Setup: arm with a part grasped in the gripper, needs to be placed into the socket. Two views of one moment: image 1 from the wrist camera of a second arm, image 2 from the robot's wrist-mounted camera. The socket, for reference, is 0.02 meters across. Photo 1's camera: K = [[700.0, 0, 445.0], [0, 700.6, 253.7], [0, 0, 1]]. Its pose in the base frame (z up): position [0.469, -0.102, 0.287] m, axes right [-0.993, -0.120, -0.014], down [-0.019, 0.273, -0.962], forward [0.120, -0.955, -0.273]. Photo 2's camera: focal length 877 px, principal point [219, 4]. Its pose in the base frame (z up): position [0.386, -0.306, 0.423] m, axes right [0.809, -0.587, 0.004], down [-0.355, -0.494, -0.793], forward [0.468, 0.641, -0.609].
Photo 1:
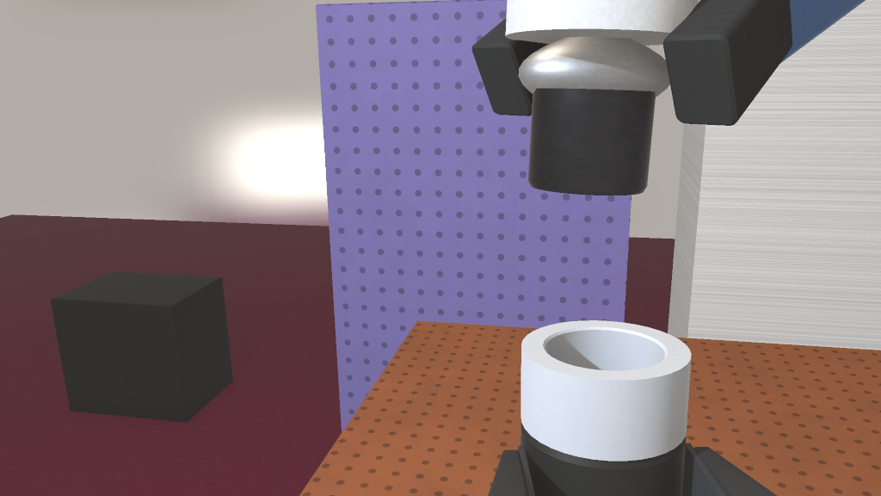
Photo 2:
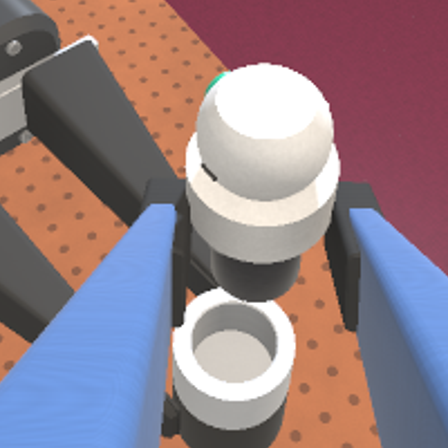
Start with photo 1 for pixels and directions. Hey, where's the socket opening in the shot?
[604, 346]
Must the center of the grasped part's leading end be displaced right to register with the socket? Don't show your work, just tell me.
Yes
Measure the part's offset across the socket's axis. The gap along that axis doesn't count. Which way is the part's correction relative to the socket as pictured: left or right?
Right
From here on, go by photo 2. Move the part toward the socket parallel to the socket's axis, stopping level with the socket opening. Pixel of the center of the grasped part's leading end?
[247, 332]
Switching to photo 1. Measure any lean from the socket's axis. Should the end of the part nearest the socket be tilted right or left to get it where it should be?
right
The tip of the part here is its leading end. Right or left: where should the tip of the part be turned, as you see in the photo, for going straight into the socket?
right
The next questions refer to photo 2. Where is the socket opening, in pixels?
[234, 340]
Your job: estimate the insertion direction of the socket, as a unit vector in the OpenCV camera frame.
[-0.04, 0.77, 0.63]
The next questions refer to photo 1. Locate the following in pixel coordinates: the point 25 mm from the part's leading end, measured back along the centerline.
[598, 28]
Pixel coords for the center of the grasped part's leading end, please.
[586, 188]
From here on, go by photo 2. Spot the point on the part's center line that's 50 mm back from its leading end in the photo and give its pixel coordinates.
[265, 108]
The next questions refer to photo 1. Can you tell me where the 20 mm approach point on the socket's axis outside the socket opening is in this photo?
[608, 232]
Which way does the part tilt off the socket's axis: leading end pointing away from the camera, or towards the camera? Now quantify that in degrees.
Towards, 1.5 degrees
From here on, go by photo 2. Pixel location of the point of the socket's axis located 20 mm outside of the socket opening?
[238, 291]
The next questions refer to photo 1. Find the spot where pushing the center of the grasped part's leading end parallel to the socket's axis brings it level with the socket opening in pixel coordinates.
[582, 346]
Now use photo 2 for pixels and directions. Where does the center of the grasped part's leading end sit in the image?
[255, 263]
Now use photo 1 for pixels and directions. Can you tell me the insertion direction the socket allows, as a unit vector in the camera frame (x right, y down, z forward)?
[0.02, 0.97, 0.23]
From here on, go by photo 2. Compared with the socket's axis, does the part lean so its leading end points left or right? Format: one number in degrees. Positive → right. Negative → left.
+1.2
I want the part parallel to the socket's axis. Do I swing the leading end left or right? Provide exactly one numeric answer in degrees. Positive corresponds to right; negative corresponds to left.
-1.2
